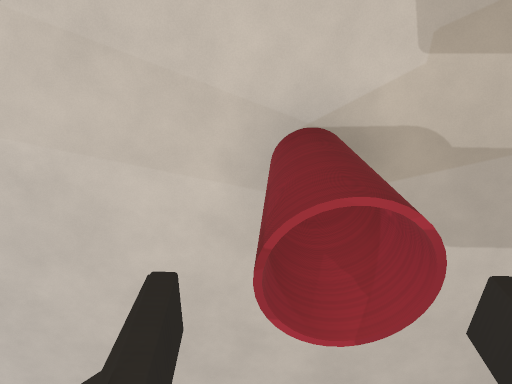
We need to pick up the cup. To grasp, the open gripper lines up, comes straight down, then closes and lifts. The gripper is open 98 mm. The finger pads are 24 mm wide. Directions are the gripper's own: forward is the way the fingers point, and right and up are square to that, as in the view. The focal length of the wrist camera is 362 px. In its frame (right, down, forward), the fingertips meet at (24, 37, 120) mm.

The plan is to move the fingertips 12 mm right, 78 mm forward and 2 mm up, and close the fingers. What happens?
It's held firmly, and lifts cleanly.
